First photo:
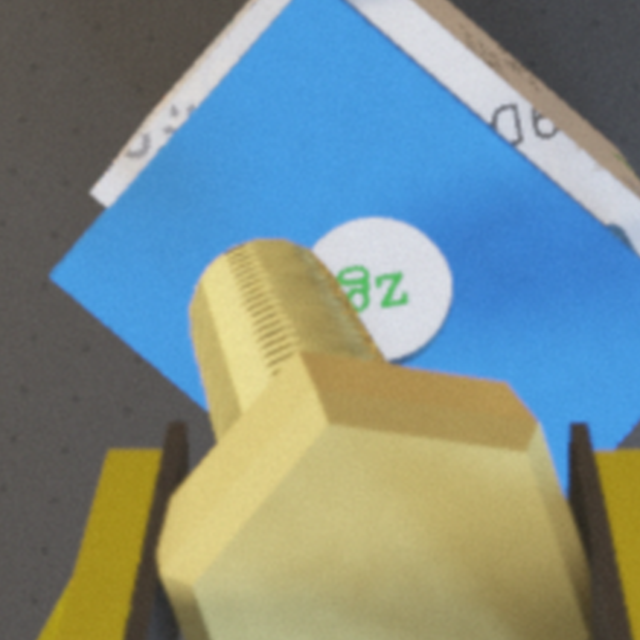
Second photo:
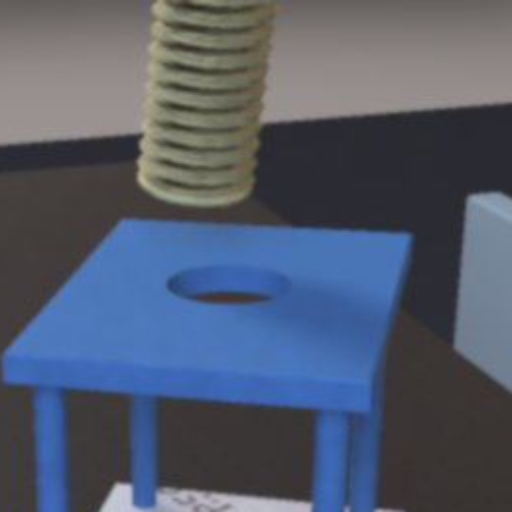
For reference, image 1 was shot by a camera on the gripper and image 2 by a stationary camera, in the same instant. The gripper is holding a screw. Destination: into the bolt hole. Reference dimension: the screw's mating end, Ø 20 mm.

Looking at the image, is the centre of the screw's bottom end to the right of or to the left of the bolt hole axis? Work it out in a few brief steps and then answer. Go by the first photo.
Tip at (266, 312), bolt hole at (375, 294)
Gap along the axis ≈ 13.3 mm
Pushed straight in, it lands at (272, 286)
Its miss has a component of 102.8 px to the left
Scale that way ≈ 7.5 px/mm
Offset = 102.8 / 7.5 = 13.7 mm
Answer: left
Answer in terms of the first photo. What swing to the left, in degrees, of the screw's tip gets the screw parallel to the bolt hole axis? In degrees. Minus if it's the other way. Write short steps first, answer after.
Tip at (266, 312)
50 mm back along its center line: (318, 433)
If it were straight, that would be at (236, 445)
The difference has a component of 81.2 px to the right
At about 10.02 px/mm, that's 81.2 / 10.02 = 8.1 mm
Its tail end leans asin(8.1 / 50) = 9° that way, so its tip points to the left
Answer: -9
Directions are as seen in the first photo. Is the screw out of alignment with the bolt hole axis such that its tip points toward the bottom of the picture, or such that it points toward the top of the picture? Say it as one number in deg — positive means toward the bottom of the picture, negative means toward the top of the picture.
1
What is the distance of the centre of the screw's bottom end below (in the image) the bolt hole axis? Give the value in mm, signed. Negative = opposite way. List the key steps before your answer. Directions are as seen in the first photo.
Tip at (266, 312), bolt hole at (375, 294)
Gap along the axis ≈ 13.3 mm
Pushed straight in, it lands at (272, 286)
Its miss has a component of 8.3 px toward the top of the picture
Scale that way ≈ 7.37 px/mm
Offset = 8.3 / 7.37 = 1.1 mm
Answer: -1.1
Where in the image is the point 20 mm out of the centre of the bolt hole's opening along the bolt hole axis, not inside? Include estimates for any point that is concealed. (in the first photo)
(374, 336)
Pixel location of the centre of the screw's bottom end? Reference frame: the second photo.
(194, 185)
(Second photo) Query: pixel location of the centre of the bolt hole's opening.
(228, 284)
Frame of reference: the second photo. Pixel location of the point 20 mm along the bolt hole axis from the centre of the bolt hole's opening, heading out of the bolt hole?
(231, 163)
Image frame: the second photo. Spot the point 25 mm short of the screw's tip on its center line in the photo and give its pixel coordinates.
(211, 38)
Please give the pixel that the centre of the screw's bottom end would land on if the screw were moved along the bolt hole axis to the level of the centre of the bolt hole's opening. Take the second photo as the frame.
(193, 261)
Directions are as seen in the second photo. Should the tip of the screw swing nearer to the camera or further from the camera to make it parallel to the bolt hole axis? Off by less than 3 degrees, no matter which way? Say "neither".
nearer
